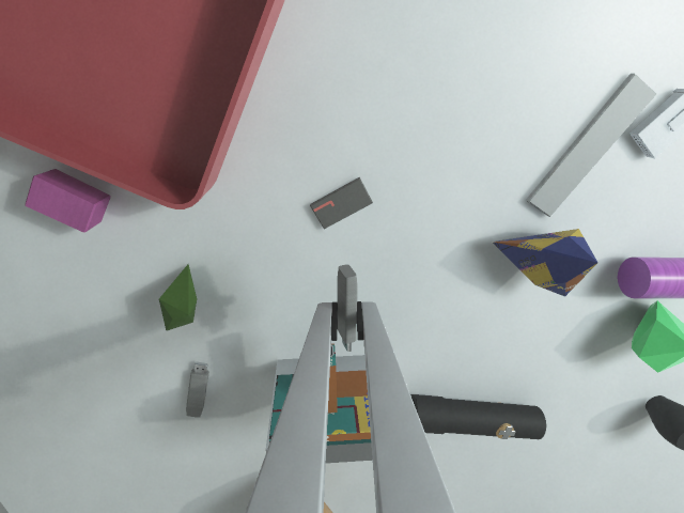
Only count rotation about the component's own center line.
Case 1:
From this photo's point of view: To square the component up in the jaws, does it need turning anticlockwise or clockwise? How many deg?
clockwise, 22°
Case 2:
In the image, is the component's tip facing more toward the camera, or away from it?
away
